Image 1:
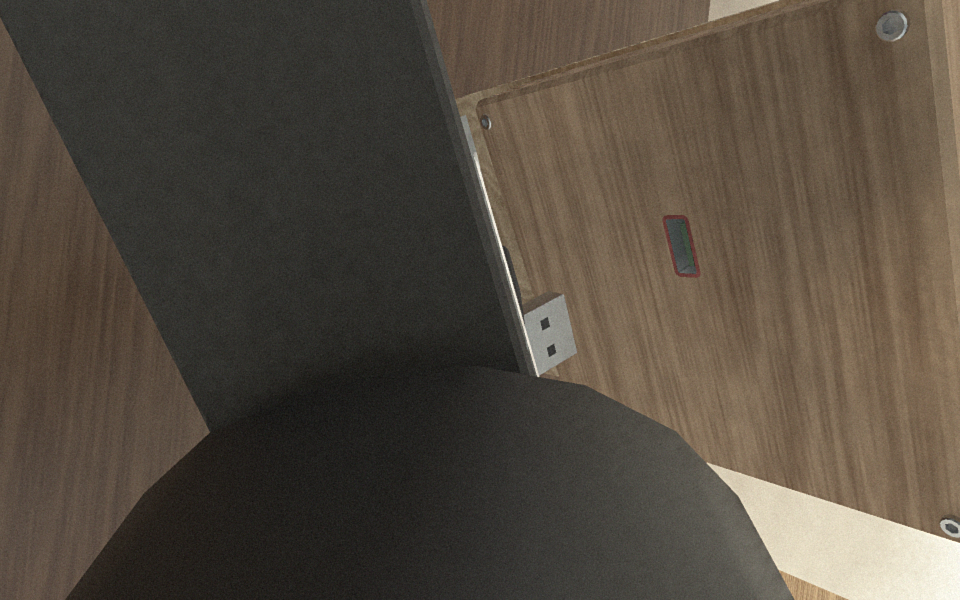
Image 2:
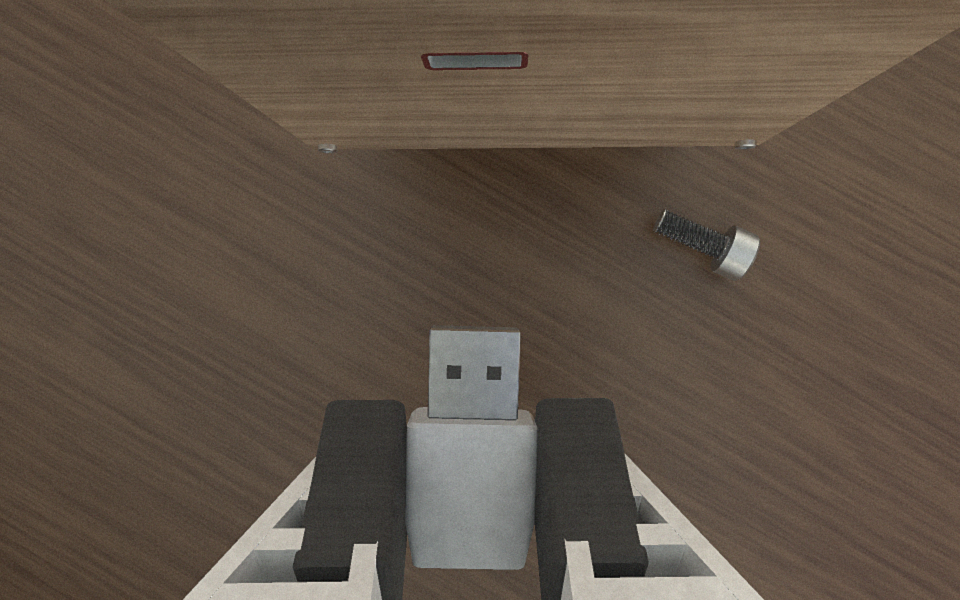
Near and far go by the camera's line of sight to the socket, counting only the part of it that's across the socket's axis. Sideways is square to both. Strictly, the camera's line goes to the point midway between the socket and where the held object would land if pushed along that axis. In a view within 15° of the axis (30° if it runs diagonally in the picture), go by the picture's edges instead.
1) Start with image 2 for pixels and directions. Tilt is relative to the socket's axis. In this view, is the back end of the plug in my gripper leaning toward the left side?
Yes
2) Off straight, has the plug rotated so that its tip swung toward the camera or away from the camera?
Toward the camera
